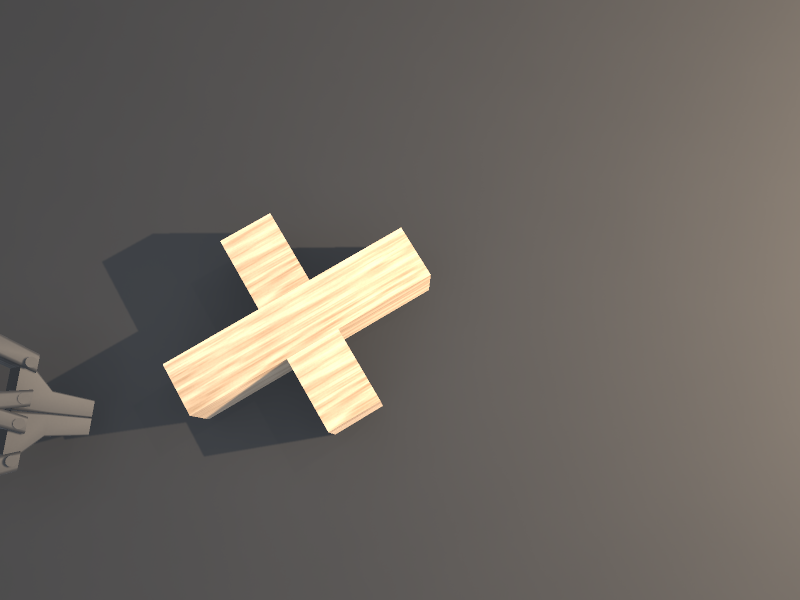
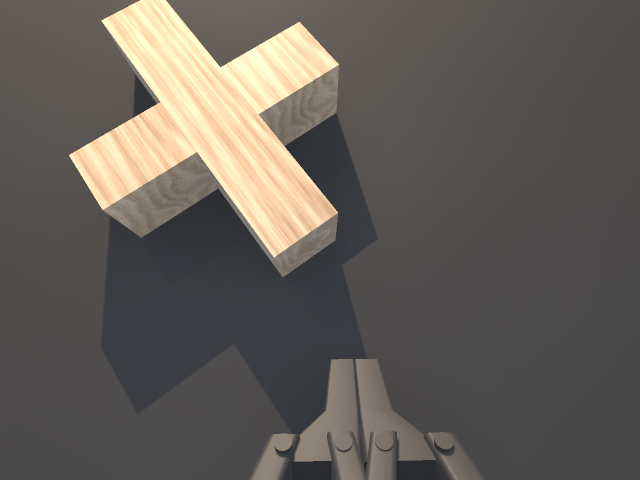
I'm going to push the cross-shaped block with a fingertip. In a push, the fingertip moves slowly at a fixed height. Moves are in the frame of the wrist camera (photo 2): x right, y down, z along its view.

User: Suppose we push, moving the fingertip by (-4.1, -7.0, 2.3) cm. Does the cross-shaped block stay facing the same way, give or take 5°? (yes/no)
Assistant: yes

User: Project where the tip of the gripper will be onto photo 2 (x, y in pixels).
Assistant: (241, 180)

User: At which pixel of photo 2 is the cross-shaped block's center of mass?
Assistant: (219, 131)

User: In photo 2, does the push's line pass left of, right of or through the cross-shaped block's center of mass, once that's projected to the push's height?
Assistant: Through it
